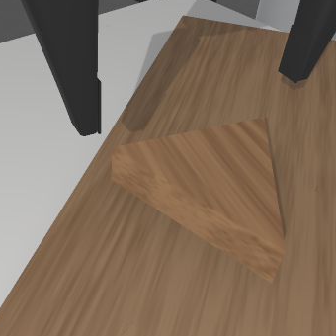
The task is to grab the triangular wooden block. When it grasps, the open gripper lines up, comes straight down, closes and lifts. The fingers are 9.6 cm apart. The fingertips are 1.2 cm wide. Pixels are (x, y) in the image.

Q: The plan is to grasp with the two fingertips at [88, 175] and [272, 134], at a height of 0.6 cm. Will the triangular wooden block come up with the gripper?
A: Yes
